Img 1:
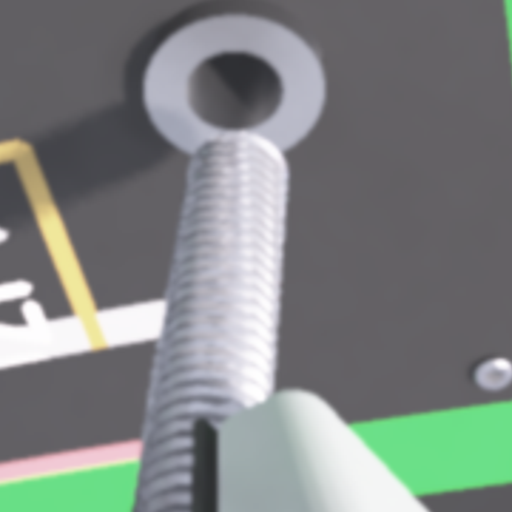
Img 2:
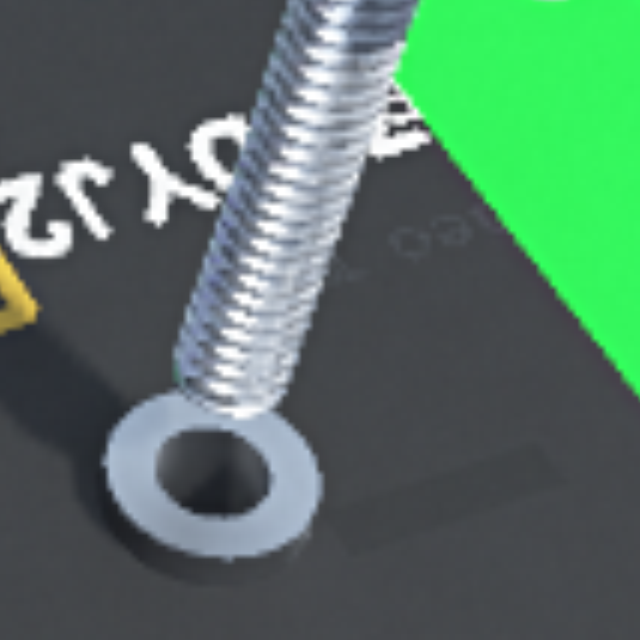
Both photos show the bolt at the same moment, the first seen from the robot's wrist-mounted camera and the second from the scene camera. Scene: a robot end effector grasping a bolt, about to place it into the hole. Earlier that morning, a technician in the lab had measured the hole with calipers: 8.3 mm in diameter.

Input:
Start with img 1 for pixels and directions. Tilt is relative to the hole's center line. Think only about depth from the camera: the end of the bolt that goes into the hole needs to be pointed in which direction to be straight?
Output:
Toward the camera
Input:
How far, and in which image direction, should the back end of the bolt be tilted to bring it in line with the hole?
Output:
4° to the right
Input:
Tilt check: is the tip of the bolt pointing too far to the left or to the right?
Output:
right
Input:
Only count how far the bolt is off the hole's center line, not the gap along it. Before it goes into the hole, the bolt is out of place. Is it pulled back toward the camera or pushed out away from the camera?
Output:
Pushed out
